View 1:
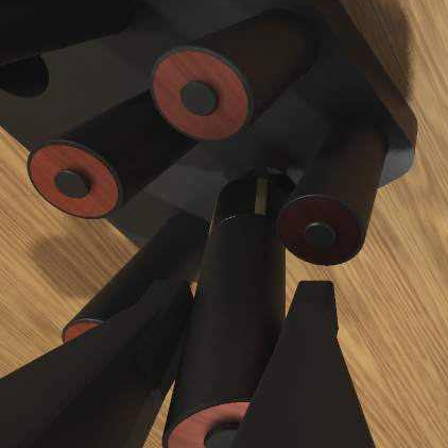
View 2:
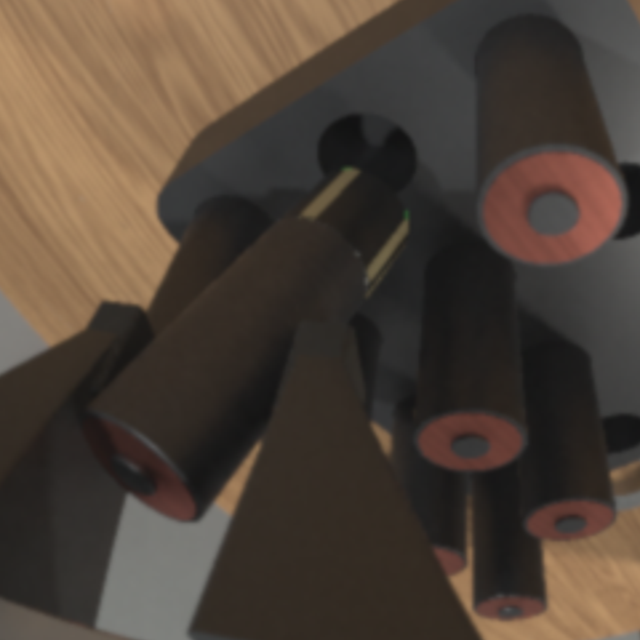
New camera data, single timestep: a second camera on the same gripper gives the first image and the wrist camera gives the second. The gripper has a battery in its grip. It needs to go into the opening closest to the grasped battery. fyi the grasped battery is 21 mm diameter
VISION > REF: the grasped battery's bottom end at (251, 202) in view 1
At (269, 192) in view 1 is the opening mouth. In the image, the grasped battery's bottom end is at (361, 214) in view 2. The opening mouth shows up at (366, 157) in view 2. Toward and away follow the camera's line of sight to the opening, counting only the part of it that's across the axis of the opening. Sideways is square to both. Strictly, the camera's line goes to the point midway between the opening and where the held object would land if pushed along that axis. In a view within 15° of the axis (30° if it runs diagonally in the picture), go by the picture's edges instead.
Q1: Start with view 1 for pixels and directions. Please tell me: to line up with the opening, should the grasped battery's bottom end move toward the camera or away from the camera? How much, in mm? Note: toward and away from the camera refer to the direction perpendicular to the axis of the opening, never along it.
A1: away, 3.9 mm
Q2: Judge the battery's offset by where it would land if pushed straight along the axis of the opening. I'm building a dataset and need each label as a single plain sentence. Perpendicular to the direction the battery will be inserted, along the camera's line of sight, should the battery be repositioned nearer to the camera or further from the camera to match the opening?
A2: It should be repositioned further from the camera.
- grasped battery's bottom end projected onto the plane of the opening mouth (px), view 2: (369, 177)
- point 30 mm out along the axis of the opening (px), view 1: (231, 248)
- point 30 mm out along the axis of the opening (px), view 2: (345, 249)
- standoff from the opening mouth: 13.2 mm
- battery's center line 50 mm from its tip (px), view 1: (236, 337)
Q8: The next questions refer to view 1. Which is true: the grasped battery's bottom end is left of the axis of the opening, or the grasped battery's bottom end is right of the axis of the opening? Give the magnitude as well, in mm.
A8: left, 3.1 mm
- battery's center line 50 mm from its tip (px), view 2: (216, 379)
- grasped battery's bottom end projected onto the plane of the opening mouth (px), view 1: (267, 181)
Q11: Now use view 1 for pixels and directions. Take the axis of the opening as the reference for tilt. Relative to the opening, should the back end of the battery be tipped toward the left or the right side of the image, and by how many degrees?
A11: Toward the left side, 17 degrees
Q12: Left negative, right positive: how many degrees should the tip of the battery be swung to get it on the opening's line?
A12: 17°
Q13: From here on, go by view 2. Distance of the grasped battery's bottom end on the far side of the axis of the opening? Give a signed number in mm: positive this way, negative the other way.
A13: 4.8
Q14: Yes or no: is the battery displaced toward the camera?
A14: No
